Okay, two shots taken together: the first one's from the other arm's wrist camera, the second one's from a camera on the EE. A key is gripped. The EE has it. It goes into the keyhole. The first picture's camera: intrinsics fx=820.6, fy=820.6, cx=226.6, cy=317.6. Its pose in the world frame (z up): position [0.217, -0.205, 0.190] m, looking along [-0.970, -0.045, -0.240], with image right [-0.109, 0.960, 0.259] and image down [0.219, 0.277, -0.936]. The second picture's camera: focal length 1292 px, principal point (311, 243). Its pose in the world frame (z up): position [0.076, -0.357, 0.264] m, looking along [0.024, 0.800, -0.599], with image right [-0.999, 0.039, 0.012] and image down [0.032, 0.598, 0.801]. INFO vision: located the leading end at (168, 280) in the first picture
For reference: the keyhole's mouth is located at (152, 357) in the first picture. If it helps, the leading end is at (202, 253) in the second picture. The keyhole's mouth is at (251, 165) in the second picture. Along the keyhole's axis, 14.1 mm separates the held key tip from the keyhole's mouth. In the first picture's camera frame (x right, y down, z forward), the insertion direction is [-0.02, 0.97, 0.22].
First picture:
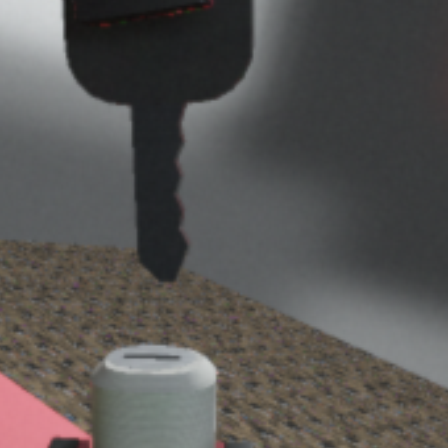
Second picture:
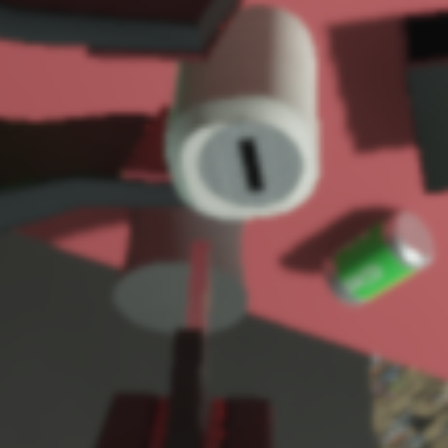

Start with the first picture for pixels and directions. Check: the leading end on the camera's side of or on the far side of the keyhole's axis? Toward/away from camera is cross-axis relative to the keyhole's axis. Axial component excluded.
camera's side

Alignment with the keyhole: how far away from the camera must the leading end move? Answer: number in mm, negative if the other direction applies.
+6.8

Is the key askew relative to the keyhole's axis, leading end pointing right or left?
right

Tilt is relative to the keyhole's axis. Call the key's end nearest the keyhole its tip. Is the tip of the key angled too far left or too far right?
Too far right

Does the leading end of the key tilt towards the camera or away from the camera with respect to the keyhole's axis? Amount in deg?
towards, 3 deg

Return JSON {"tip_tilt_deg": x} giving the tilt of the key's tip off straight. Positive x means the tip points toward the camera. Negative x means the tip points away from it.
{"tip_tilt_deg": 3}
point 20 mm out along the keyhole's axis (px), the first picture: (152, 236)
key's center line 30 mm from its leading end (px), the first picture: (160, 77)
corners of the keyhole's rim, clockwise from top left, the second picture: (235, 139), (254, 136), (266, 191), (247, 193)
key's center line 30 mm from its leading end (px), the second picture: (192, 412)
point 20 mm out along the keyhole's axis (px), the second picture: (245, 259)
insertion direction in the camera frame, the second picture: [0.00, -0.64, 0.77]
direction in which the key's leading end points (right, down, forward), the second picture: [-0.03, -0.59, 0.81]
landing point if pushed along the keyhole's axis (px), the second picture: (208, 188)
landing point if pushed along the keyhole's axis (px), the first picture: (167, 368)

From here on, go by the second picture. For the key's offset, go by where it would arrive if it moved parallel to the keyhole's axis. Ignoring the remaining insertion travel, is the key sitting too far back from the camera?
Yes.

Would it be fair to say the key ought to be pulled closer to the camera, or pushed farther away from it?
pulled
